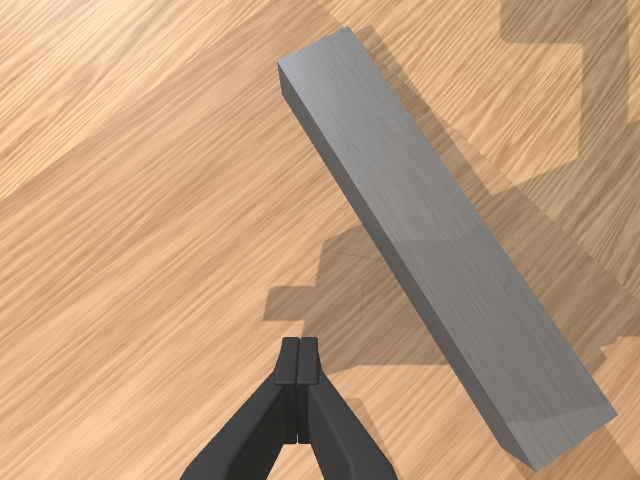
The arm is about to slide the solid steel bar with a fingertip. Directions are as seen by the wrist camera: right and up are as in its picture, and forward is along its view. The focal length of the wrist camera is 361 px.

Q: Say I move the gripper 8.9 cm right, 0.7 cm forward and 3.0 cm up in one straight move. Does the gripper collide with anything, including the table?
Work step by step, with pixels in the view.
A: Path of the gripper's tip: [300, 363] to [518, 285]
Height above the table: 1.2 cm to 1.2 cm
After 4.3 cm, a finger hits the solid steel bar at [422, 301].
Answer: Yes

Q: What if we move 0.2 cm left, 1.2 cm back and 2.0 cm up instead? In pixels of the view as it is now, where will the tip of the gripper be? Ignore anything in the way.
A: [292, 318]
